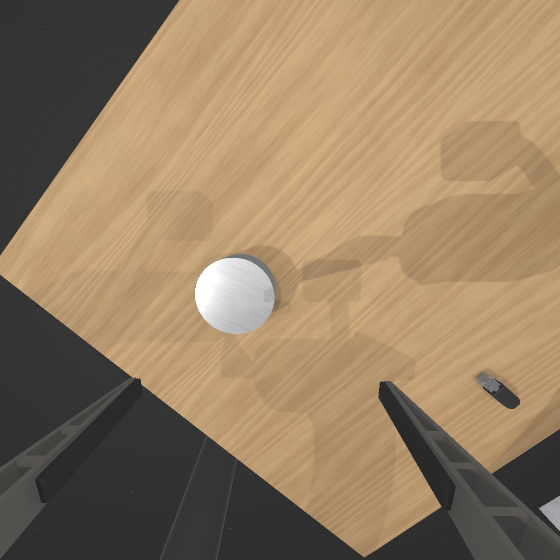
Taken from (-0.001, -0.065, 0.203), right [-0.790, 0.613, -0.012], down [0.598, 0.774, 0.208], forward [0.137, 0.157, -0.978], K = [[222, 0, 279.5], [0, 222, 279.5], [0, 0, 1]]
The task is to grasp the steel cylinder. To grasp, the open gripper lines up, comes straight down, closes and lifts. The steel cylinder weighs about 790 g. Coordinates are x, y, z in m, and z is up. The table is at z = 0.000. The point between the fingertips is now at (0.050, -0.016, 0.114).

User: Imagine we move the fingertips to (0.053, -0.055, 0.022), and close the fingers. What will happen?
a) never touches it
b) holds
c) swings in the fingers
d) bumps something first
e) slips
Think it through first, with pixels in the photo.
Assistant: Open fingertips: (174, 281) and (303, 282)
Their height above the table: 0.022 m
Way in: clear.
The fingers overlap it by 0.010 m from their tips.
Width at the pads: 0.062 m
Once gripped, the pads press on it about 10° from head-on.
Weight: about 790 g
Center of mass: (238, 292), 0.010 m horizontally from the middle of where it's gripped
The pads can hold that.
Answer: b

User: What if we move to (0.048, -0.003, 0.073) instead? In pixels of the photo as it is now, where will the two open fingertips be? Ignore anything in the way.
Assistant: (198, 355) and (365, 357)

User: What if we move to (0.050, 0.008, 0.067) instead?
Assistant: (210, 364) and (368, 365)

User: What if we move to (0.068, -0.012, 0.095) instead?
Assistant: (145, 386) and (340, 388)

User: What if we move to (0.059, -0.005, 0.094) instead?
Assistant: (167, 384) and (361, 387)
